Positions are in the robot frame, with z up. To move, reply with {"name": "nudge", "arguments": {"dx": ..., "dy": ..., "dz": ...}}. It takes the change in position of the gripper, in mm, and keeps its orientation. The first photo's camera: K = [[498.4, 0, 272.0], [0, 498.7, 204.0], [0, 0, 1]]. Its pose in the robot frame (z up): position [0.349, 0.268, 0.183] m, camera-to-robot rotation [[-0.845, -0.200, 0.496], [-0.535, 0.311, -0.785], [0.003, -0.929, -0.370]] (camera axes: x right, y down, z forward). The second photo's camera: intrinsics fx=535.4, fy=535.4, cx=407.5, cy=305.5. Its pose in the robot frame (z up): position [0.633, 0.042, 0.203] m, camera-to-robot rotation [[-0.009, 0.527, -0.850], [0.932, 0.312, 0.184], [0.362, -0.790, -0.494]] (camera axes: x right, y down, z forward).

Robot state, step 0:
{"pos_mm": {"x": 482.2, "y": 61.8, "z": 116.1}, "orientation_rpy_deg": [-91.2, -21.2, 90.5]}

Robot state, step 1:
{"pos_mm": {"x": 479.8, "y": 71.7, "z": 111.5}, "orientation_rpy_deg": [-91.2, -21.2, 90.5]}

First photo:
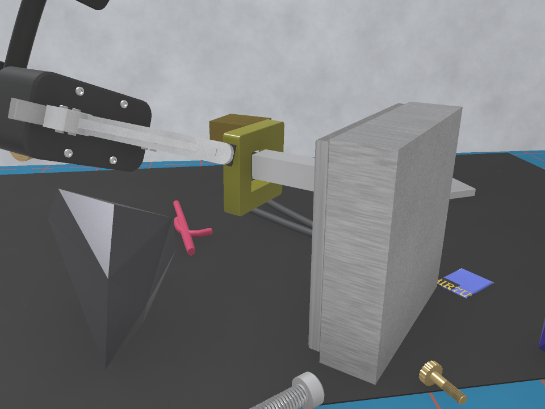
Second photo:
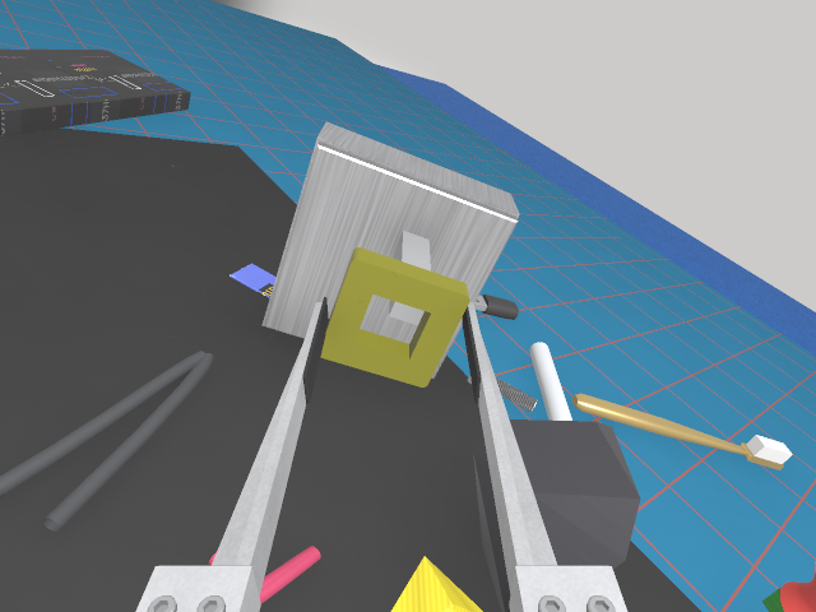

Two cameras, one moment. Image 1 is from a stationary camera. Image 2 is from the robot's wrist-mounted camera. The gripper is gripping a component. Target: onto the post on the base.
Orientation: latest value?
[-91.2, -21.2, 90.5]
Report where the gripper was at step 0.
{"x": 482.2, "y": 61.8, "z": 116.1}
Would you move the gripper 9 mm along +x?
{"name": "nudge", "arguments": {"dx": 9.0, "dy": 0.0, "dz": 0.0}}
